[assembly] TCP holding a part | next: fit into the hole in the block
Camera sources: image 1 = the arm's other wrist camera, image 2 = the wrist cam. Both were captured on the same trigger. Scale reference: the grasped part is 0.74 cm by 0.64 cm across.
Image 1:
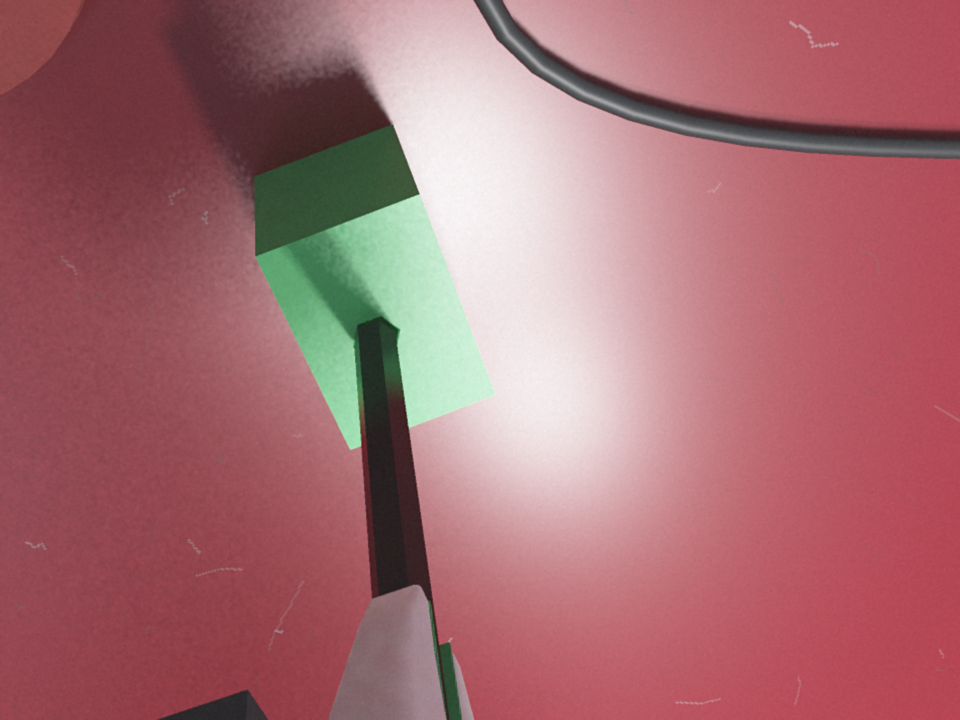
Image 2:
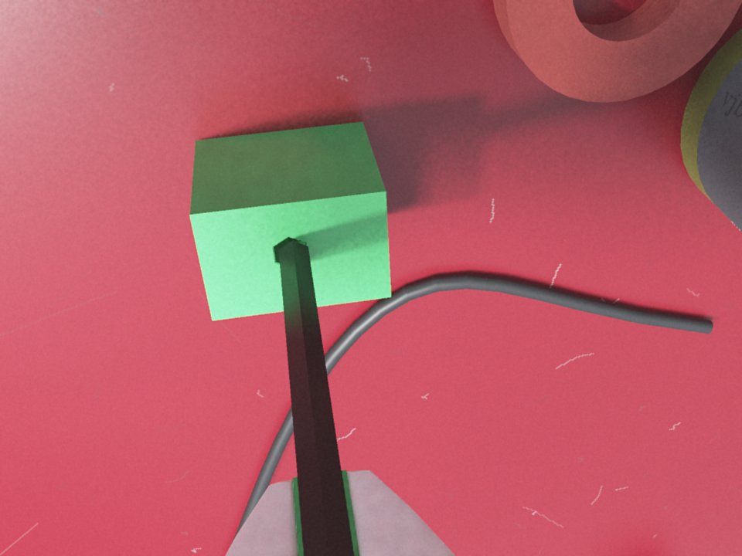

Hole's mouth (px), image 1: (376, 338)
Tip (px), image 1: (374, 339)
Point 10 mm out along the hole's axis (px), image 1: (383, 368)
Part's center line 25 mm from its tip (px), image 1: (383, 425)
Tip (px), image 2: (294, 255)
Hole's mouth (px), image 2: (290, 253)
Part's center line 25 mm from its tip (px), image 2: (301, 321)
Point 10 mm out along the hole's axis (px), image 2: (293, 279)
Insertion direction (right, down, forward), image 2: [-0.14, -0.57, 0.81]
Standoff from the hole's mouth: 0.15 cm
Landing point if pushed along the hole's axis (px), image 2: (293, 251)
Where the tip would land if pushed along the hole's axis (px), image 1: (373, 335)
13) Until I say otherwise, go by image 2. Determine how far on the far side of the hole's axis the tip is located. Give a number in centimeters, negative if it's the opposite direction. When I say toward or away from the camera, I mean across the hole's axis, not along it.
-0.02
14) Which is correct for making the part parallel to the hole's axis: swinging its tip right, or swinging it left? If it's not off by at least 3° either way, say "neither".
neither
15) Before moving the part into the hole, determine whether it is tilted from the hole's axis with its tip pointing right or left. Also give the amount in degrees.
0.2° right
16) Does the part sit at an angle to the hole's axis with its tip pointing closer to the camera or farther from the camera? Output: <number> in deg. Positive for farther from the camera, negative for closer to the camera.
3.2
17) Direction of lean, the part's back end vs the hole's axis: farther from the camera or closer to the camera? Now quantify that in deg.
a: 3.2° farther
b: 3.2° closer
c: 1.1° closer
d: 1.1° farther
b
